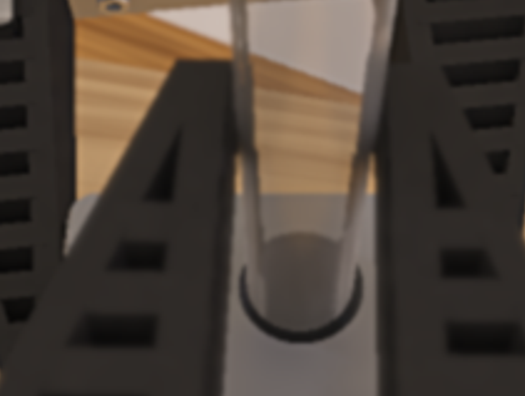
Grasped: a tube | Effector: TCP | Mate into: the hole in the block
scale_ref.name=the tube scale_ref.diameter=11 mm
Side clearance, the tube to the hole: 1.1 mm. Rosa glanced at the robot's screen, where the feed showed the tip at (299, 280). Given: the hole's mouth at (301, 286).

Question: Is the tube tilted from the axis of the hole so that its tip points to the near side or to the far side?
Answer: far side
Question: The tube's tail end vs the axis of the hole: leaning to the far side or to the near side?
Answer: near side
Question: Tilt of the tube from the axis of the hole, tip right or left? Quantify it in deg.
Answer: 0 degrees
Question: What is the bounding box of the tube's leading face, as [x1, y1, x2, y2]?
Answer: [247, 232, 352, 330]
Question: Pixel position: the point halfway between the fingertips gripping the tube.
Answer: (307, 86)
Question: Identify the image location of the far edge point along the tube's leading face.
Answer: (301, 232)
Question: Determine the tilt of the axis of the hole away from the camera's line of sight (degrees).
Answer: 28
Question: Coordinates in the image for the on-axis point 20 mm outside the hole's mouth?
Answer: (303, 183)
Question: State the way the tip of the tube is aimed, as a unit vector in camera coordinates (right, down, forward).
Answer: [-0.04, 0.46, 0.88]
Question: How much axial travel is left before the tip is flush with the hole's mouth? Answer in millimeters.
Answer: 1.5 mm
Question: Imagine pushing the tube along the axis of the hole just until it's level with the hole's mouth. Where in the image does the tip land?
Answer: (299, 287)
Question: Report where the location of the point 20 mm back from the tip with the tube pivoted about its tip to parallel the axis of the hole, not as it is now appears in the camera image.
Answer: (302, 175)
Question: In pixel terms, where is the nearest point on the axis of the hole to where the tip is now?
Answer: (301, 279)
